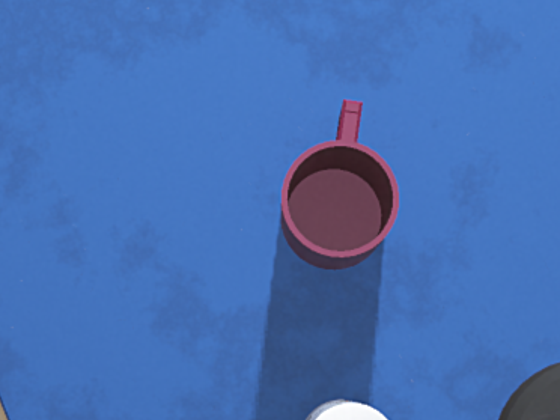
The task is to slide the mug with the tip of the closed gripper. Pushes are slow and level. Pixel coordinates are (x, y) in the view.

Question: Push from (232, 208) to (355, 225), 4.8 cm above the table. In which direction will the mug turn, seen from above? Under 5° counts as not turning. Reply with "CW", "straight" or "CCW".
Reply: CCW

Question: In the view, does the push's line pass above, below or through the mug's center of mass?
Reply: Below it

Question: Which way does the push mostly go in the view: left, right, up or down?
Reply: right
